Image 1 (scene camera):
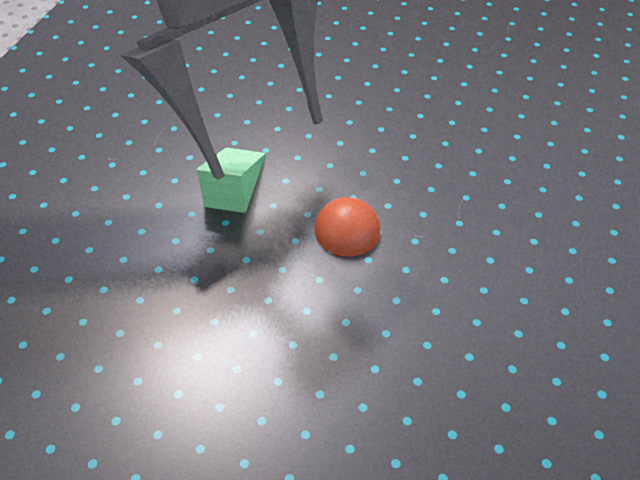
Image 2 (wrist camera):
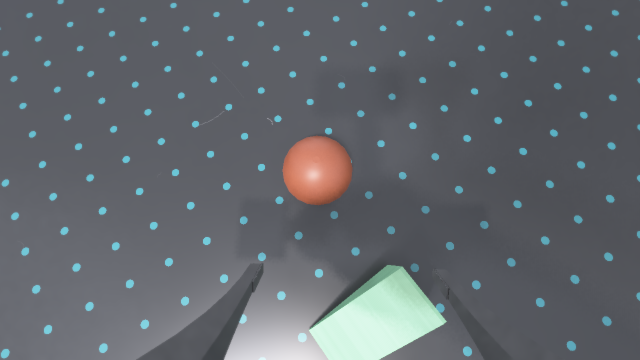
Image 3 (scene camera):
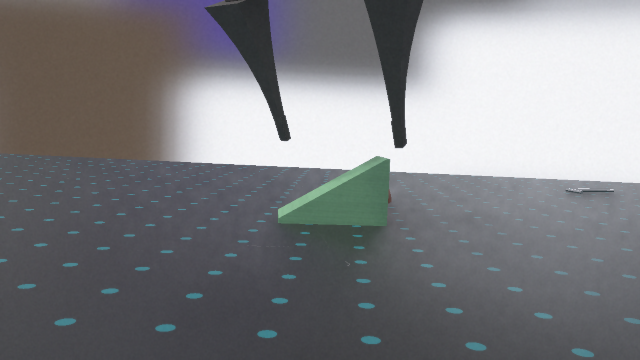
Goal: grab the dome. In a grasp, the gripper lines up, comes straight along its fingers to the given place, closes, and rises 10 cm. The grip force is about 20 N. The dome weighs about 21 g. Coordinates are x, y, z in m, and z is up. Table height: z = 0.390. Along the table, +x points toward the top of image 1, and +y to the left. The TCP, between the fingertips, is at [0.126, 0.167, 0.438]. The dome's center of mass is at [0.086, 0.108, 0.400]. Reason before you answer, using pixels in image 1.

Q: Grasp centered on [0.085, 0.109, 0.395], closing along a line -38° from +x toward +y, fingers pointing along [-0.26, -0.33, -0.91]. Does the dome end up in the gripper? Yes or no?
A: Open fingertips: [311, 262] and [379, 194]
Their height above the table: 0.005 m
Way in: clear.
The fingers overlap it by 0.021 m from their tips.
Width at the pads: 0.049 m
Once gripped, the pads press on it about 15° from head-on.
Weight: about 21 g
Center of mass: [347, 222]
The pads can hold that.
Answer: Yes
